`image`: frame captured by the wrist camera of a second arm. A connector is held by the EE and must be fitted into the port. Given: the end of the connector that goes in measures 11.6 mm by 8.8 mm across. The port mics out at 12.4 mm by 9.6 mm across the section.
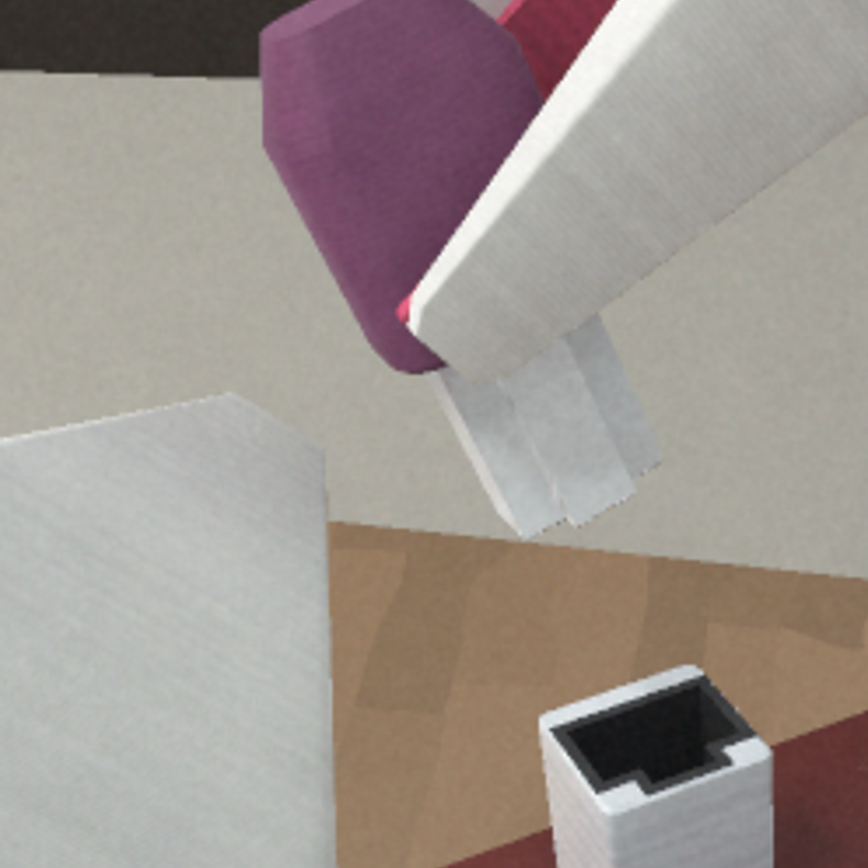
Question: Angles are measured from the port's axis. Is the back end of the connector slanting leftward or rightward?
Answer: It slants leftward.
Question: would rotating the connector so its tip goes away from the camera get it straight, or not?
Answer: yes
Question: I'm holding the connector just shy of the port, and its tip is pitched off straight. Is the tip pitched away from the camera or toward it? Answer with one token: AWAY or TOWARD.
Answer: TOWARD
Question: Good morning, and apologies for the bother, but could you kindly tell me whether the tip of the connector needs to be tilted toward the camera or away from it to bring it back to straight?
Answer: Away
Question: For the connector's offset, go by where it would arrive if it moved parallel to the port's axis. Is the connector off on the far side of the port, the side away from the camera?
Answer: No
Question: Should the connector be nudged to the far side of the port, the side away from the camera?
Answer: Yes
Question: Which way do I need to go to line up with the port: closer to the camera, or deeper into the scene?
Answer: Deeper into the scene.
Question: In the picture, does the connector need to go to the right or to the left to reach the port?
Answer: It needs to go to the right.
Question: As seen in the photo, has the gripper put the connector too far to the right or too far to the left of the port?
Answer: It has put it too far to the left.
